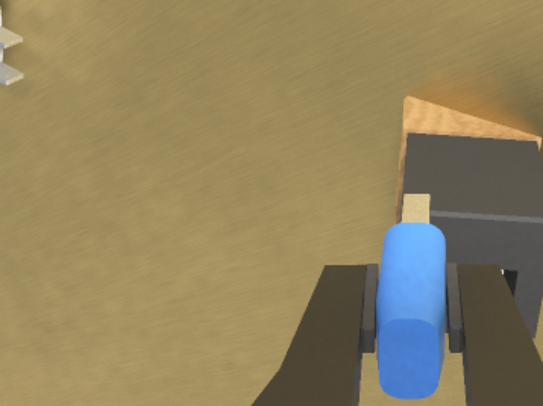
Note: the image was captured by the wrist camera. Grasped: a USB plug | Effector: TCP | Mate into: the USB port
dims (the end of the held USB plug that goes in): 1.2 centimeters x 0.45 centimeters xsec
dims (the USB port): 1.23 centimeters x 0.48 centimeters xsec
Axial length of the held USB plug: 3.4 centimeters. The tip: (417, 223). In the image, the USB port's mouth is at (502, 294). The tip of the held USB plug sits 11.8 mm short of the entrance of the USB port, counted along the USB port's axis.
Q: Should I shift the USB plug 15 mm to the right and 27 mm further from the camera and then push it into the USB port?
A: Not yet. Tilt the USB plug's rear end 4° further from the camera, pivoting on its tip. Roll it 5° clockwise, as seen from its rear end. Then make that move, and guide it straight in.

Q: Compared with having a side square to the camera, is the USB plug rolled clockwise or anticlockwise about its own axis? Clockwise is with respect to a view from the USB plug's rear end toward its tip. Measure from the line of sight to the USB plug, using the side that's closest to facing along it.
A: anticlockwise

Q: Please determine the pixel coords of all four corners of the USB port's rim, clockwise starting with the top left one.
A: (494, 269), (518, 270), (510, 318), (487, 317)

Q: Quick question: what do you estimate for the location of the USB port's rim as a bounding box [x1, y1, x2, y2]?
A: [487, 269, 518, 318]

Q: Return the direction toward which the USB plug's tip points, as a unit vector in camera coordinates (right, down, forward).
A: [0.04, -0.36, 0.93]

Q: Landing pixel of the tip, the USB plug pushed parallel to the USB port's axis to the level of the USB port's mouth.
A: (417, 185)

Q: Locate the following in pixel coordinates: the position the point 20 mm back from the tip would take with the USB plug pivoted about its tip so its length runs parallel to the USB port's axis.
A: (417, 302)

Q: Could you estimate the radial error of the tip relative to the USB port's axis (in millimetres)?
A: 31
